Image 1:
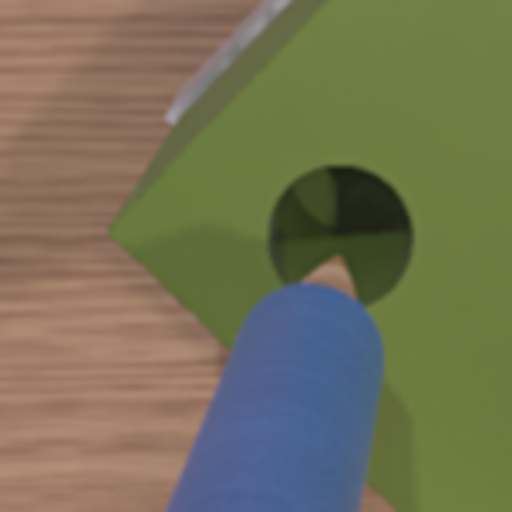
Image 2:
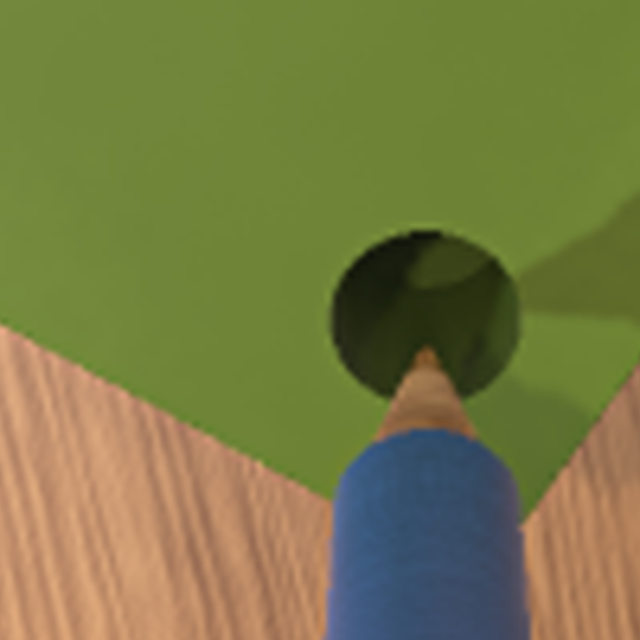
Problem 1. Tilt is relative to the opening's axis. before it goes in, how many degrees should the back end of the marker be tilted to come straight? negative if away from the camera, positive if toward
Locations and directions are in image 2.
+2.0°
